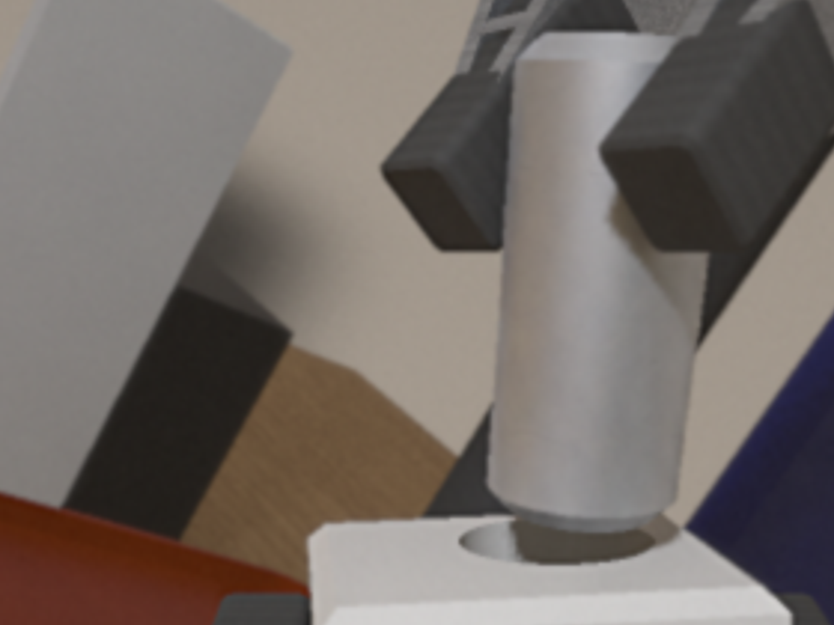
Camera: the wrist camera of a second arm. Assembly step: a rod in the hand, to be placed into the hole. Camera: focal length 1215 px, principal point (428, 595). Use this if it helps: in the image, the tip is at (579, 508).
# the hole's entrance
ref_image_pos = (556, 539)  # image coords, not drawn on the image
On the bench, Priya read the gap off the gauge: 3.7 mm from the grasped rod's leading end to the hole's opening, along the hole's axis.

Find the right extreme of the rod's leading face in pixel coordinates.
(652, 514)
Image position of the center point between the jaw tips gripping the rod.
(541, 207)
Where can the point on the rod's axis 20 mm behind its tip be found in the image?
(600, 289)
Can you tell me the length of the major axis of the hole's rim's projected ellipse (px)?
196
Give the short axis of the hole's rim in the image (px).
47
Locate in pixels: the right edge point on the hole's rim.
(654, 540)
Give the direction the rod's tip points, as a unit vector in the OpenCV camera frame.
[-0.05, 0.93, 0.37]
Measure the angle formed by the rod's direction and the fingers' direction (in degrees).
48
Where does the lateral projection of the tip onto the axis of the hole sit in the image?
(556, 502)
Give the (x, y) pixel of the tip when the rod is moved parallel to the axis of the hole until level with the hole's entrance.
(579, 547)
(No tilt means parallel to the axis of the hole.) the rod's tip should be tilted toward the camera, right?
yes
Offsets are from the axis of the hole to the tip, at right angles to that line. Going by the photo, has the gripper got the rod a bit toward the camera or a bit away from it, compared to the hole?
A bit toward the camera, 3 mm.
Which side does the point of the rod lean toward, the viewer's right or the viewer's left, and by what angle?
The viewer's left, 4°
